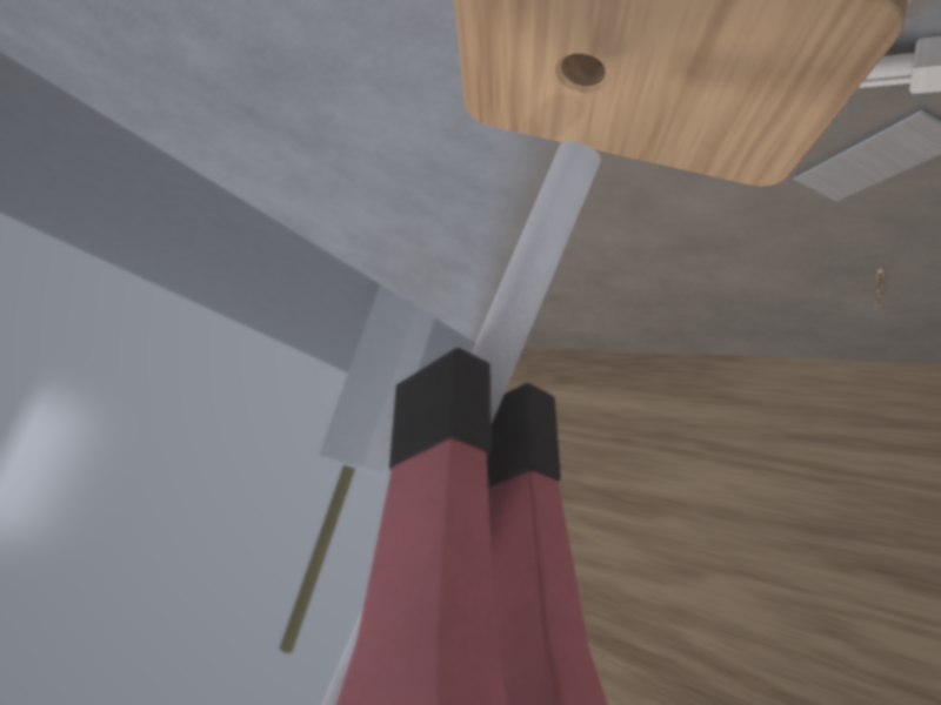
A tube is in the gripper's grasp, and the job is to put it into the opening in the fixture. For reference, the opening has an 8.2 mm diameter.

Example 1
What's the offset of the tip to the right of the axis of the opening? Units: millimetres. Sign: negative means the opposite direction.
4
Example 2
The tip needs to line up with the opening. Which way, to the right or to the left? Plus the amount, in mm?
left, 4 mm
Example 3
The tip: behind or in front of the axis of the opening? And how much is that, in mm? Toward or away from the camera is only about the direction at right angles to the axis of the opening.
in front, 3 mm
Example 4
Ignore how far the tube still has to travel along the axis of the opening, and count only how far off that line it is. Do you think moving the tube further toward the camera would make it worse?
Yes
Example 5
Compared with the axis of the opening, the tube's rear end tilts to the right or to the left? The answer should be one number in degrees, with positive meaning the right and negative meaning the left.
-6
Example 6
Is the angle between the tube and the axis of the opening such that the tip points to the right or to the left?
right
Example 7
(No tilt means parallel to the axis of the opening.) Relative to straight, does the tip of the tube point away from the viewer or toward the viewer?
toward
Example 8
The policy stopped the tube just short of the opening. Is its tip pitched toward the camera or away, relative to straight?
Its tip is pitched toward the camera.
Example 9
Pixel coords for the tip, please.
(580, 153)
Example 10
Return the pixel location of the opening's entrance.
(581, 73)
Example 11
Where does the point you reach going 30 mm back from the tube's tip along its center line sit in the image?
(512, 313)
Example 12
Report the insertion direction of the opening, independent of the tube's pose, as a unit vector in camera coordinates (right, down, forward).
[0.29, -0.93, 0.24]
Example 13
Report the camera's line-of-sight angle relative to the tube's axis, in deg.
64°
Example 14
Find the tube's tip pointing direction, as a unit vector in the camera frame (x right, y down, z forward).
[0.39, -0.92, 0.10]
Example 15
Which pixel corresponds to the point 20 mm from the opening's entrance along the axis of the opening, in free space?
(553, 167)
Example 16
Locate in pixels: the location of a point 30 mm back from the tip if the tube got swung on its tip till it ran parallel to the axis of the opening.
(533, 314)
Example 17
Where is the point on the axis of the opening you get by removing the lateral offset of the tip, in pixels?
(556, 157)
